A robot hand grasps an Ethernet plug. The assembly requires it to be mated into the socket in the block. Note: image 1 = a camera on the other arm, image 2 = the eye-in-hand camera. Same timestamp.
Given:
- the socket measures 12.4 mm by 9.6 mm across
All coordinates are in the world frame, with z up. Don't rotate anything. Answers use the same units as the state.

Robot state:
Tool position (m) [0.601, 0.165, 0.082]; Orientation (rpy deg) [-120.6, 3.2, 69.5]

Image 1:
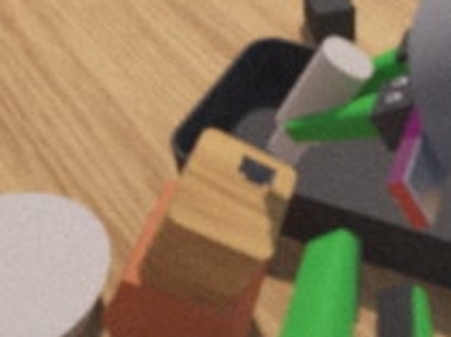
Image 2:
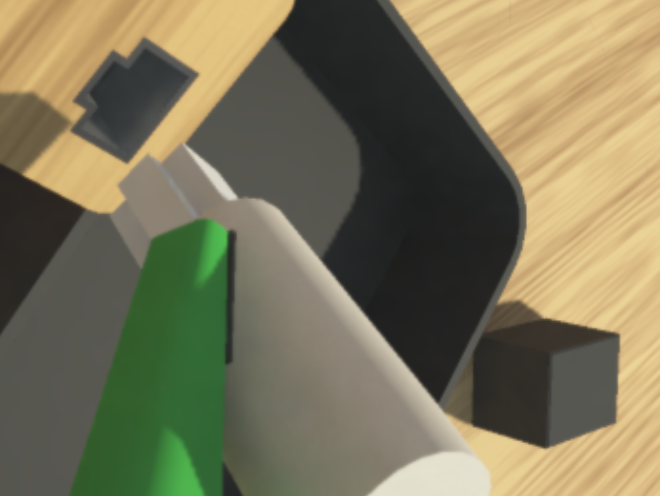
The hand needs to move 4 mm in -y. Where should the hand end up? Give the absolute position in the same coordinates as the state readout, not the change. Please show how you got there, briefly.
Now at [0.601, 0.165, 0.082]
Move by [0.000, -0.004, 0.000]
x: 0.601 + 0.000 = 0.601
y: 0.165 - 0.004 = 0.161
z: 0.082 + 0.000 = 0.082
=> [0.601, 0.161, 0.082]
